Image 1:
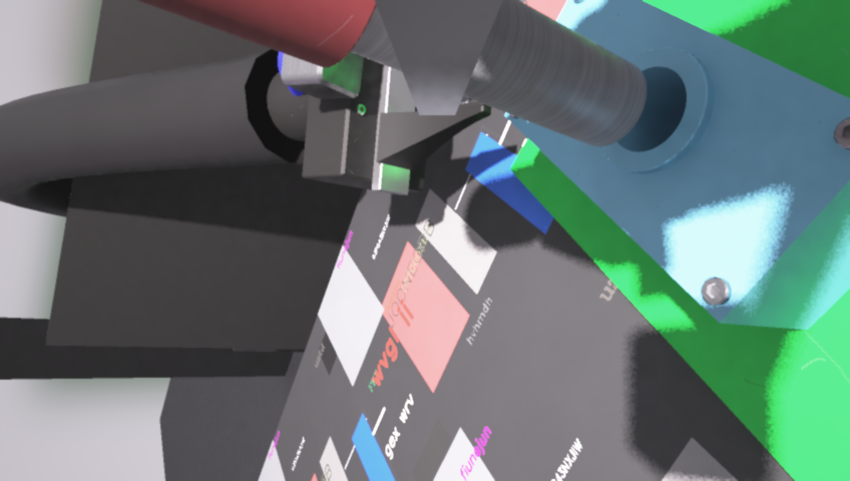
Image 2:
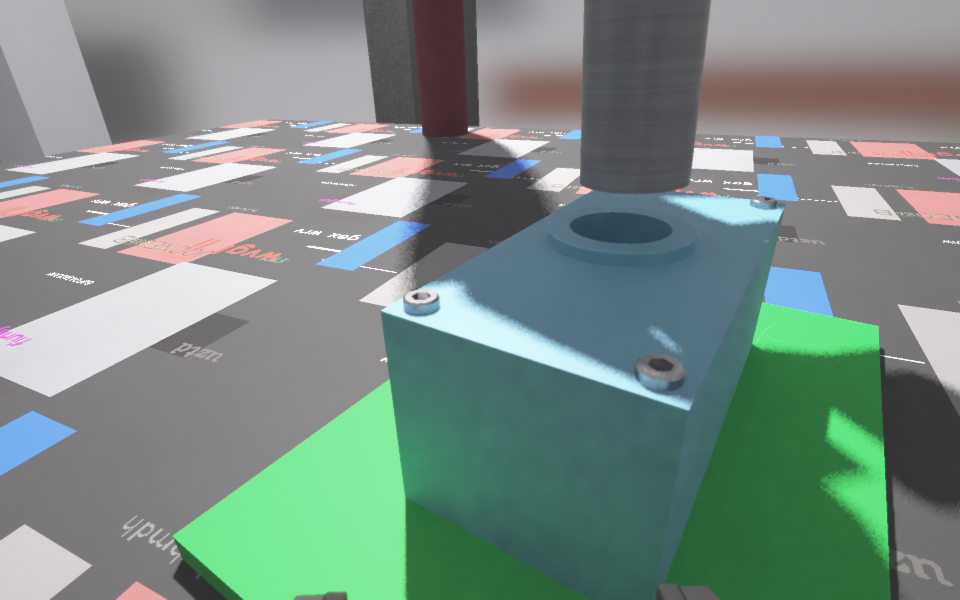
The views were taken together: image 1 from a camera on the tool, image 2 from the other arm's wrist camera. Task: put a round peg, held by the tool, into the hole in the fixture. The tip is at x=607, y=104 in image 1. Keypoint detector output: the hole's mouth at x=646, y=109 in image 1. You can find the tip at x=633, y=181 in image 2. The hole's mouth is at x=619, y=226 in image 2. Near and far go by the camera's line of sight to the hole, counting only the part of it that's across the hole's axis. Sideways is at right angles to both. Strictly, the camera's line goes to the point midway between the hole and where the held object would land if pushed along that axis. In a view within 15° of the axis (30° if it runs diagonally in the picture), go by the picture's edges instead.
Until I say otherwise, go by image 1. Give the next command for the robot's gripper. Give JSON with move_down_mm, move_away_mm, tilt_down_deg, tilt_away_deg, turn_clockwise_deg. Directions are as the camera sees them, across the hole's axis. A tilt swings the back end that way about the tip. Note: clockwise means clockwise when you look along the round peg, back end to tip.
{"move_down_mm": -2.5, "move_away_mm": -2.9, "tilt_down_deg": 2, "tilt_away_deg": 0, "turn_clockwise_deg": 0}
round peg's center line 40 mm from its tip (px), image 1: x=501, y=54
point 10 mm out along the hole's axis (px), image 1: x=624, y=100
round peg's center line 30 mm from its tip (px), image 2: x=643, y=33
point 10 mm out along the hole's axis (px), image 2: x=623, y=186
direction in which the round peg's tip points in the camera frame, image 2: [0.06, 0.90, 0.43]
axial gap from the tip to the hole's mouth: 12 mm
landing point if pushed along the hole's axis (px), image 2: x=628, y=231
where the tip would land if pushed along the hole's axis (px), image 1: x=634, y=114
